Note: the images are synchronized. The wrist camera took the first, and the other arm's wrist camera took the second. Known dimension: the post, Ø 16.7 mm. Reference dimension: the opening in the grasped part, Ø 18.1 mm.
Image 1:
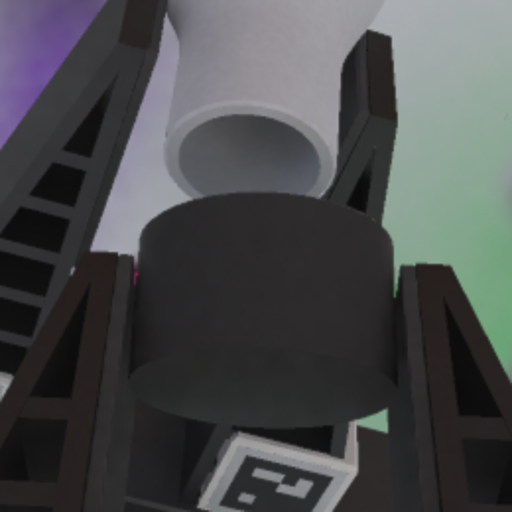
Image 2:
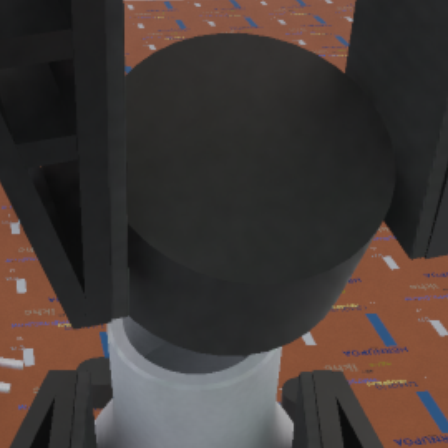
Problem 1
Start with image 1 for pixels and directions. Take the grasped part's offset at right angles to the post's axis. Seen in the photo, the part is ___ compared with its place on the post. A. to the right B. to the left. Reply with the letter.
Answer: A
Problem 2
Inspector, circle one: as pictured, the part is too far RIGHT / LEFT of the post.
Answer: Right
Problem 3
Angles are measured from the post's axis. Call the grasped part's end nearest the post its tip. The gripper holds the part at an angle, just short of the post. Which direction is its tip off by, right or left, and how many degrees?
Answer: Left, 4 degrees
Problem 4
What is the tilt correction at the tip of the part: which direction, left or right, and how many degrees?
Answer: Right, 4°
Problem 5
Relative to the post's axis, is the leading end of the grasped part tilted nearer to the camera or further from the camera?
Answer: nearer
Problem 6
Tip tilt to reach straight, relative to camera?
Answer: 15° away from the camera.
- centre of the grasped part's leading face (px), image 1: (265, 245)
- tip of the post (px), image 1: (248, 163)
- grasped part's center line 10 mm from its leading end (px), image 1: (262, 352)
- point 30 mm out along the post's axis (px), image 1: (217, 444)
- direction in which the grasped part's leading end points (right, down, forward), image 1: [0.06, -0.87, 0.48]
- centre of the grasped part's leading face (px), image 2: (220, 236)
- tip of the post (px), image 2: (194, 314)
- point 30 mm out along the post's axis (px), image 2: (197, 56)
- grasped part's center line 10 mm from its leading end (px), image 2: (240, 174)
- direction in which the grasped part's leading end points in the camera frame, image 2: [-0.08, 0.46, 0.88]
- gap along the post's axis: 9.8 mm
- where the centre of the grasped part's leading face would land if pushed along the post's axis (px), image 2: (217, 307)
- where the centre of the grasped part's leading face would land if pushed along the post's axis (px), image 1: (273, 164)
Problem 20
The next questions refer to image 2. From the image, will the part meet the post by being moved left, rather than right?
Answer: Yes
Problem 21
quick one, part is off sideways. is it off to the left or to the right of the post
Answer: to the right
